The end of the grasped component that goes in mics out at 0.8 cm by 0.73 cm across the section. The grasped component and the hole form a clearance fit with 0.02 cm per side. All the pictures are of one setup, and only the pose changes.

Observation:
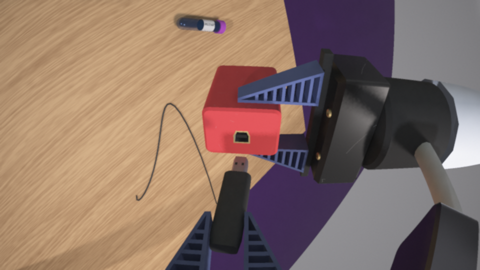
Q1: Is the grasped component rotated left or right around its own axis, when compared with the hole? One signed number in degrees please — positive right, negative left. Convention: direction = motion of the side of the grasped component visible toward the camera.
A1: -1
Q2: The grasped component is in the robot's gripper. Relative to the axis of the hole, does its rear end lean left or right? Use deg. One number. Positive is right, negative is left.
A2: -4
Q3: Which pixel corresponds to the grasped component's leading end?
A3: (241, 160)

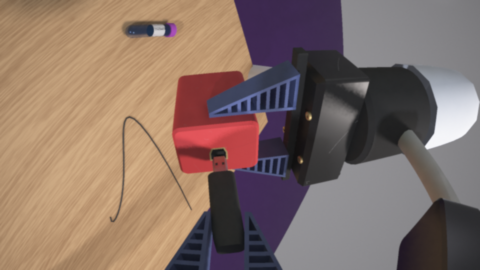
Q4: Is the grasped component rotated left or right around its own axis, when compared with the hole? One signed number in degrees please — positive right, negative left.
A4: 0
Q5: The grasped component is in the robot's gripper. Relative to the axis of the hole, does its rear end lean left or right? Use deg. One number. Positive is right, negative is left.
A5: 0
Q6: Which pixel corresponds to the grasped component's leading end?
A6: (219, 160)

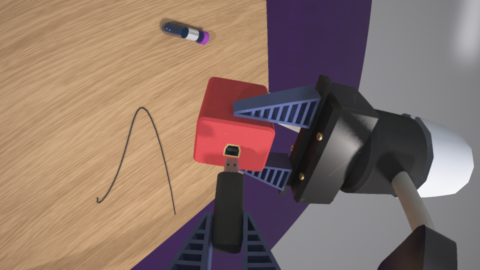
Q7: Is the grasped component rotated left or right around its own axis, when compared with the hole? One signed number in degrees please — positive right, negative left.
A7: -7
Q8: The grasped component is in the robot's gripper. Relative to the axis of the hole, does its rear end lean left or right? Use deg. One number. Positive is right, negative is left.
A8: 0
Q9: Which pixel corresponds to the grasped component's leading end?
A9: (231, 162)

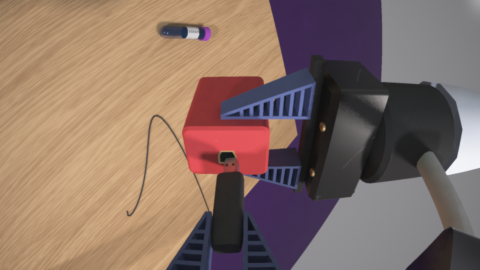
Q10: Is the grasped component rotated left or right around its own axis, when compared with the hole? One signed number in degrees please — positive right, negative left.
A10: -8
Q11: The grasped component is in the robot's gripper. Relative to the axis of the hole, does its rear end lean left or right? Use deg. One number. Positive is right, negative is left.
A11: 0
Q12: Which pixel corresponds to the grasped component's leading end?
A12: (231, 162)
